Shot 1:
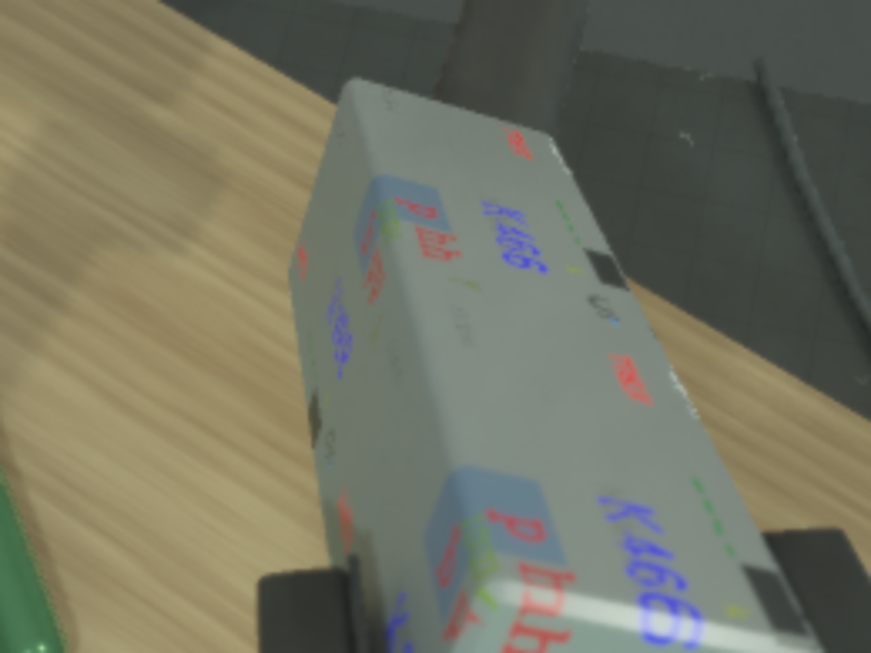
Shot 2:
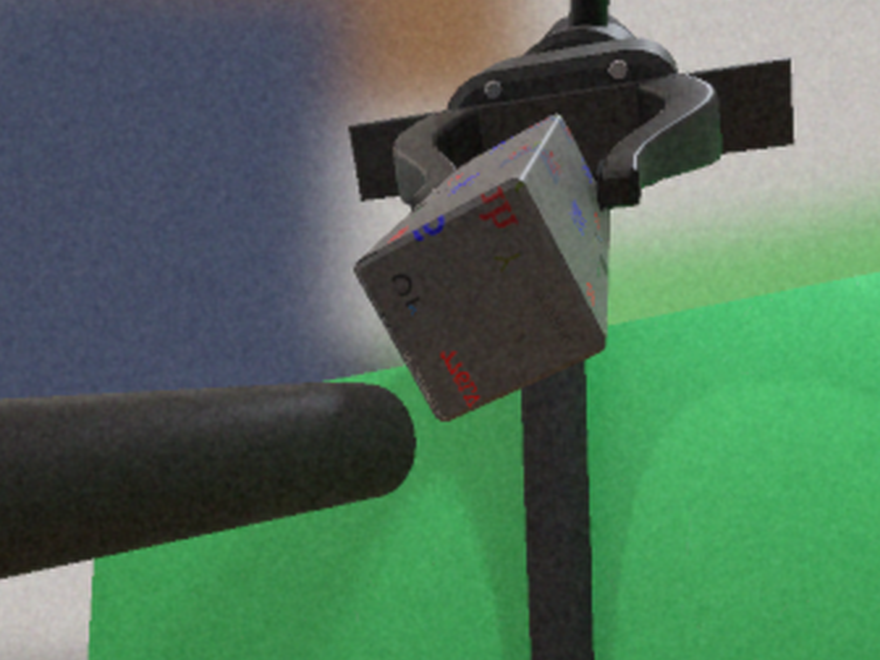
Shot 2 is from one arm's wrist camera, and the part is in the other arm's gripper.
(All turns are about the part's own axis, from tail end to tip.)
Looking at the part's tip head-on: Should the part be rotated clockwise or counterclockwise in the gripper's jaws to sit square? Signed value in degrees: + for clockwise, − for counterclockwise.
21
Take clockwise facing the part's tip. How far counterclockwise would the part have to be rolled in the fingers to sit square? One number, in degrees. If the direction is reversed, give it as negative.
-21
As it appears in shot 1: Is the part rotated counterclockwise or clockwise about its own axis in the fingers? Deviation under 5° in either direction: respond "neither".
clockwise
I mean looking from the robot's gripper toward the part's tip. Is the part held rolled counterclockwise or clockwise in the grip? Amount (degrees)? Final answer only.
clockwise, 21°
